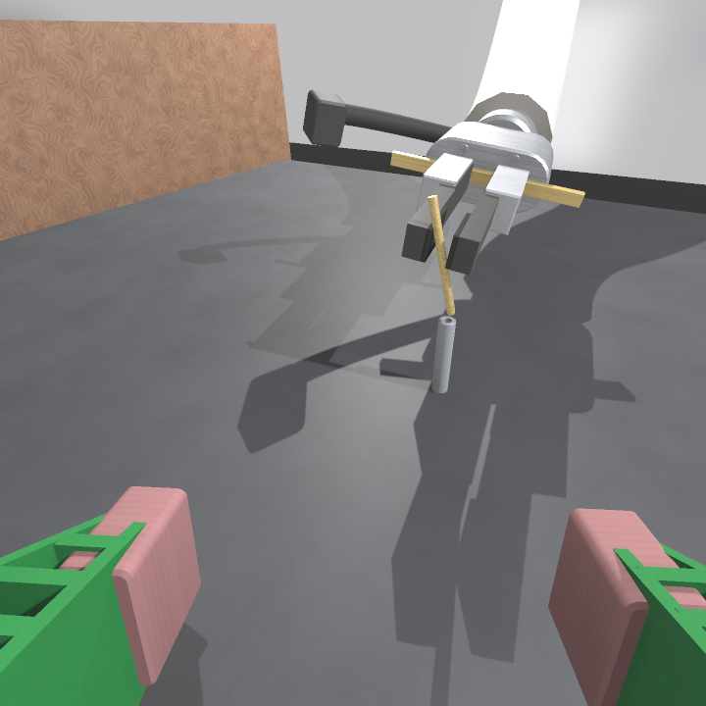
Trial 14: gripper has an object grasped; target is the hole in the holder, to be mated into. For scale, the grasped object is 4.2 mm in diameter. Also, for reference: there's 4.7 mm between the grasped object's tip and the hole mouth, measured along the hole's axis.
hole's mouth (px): x=447, y=320
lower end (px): x=451, y=315
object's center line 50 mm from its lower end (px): x=435, y=217
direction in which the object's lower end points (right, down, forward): [0.25, 0.86, 0.45]
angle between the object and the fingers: 86°
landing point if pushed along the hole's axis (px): x=450, y=322
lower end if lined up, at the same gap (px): x=448, y=312

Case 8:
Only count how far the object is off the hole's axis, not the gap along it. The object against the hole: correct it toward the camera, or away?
away

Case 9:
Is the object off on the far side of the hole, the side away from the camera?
No

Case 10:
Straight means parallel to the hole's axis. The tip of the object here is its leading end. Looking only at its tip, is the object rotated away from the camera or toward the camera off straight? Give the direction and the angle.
Toward the camera, 5°

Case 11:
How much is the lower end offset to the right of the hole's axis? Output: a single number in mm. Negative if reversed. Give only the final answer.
1.9

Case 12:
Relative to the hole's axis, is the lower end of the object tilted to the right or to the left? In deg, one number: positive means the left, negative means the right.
-14
